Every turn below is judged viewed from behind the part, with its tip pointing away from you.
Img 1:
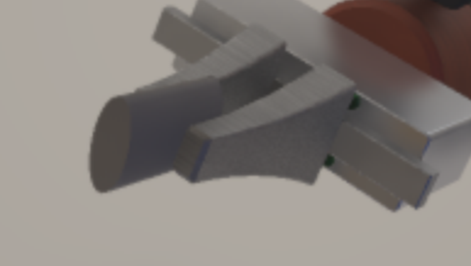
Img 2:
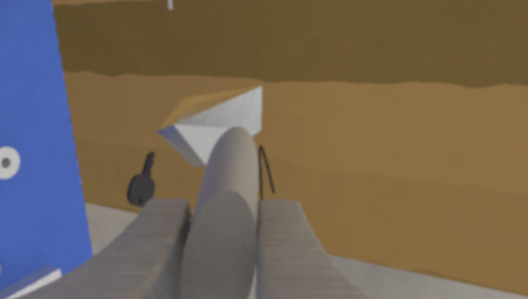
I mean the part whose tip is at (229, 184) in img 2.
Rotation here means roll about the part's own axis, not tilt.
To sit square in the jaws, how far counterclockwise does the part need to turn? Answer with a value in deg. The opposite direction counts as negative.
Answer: 9.2

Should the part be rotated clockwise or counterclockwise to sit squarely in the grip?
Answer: Counterclockwise

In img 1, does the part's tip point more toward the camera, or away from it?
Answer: Toward
